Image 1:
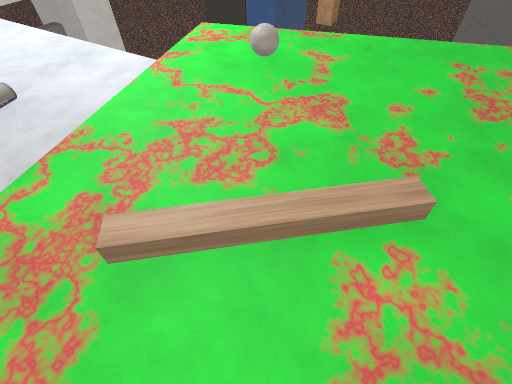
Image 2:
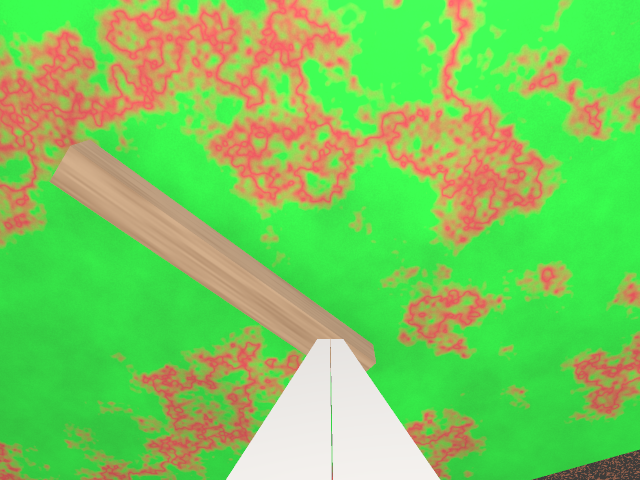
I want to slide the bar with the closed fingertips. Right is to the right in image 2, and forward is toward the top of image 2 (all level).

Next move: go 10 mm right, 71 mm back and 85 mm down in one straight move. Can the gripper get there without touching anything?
Yes
